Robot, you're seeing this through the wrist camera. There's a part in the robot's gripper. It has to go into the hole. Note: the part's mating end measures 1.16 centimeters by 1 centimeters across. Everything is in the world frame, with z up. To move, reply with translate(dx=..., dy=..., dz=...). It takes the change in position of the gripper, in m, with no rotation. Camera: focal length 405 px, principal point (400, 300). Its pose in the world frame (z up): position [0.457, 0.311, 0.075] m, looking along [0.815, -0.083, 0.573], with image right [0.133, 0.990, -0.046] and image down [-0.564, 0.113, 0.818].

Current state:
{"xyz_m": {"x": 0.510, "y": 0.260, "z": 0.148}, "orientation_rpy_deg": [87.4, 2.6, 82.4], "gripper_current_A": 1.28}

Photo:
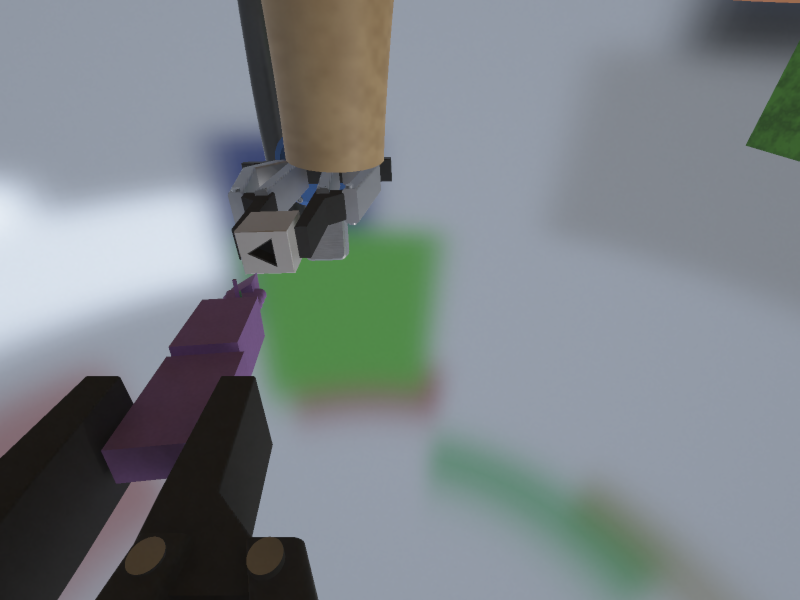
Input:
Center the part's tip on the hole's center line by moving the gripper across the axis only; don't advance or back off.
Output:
translate(dx=0.000, dy=-0.002, dz=0.000)
